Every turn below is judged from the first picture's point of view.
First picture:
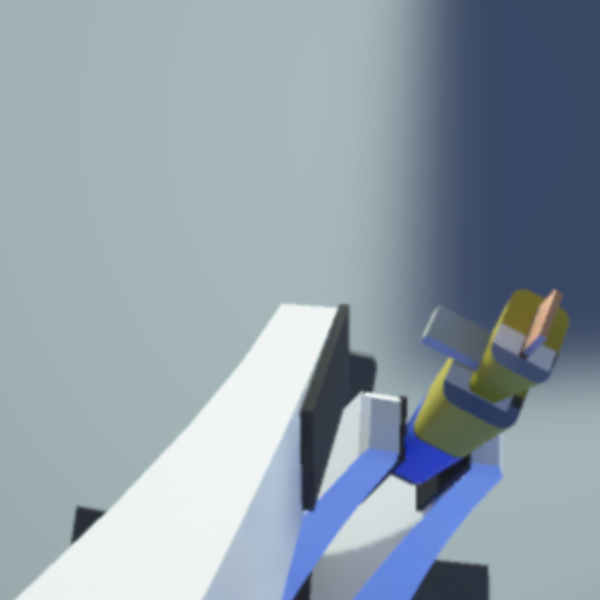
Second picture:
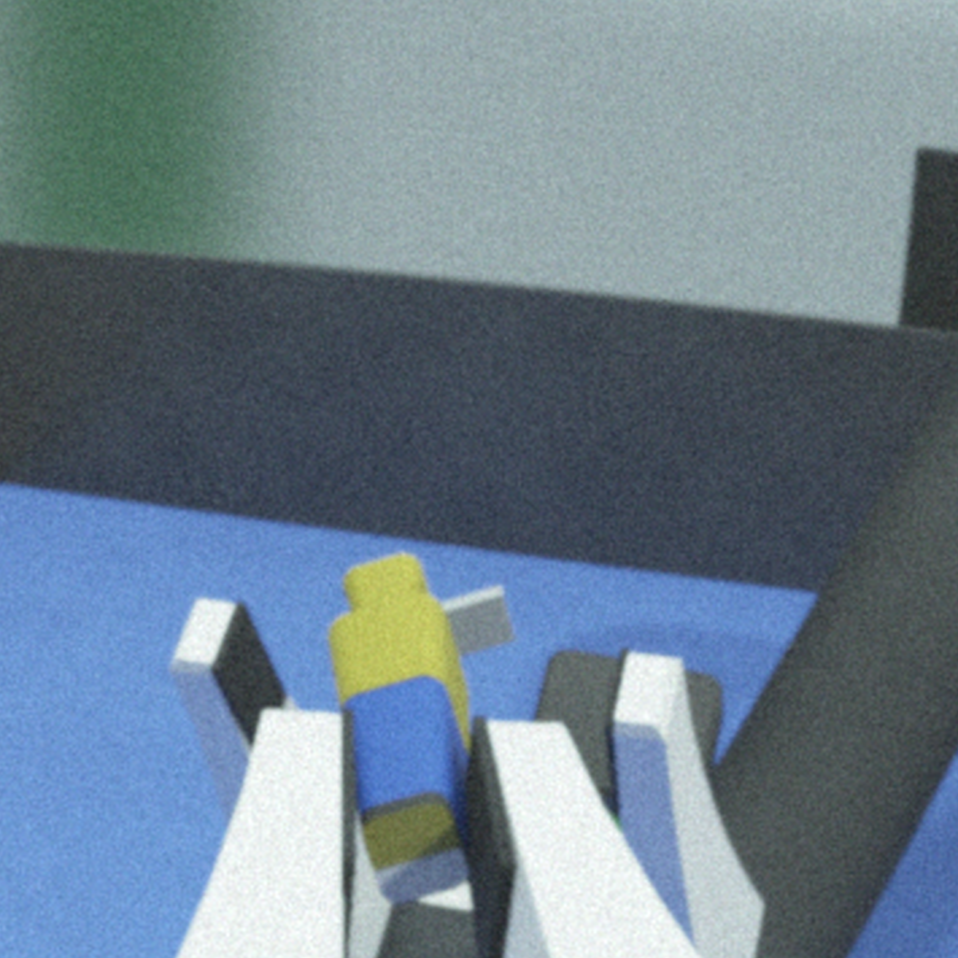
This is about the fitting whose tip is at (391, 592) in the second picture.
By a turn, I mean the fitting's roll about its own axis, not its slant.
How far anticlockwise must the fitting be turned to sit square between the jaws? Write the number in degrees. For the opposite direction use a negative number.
+21
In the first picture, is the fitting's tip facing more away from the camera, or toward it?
toward
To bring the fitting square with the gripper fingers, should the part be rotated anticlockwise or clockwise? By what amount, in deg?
anticlockwise, 21 deg
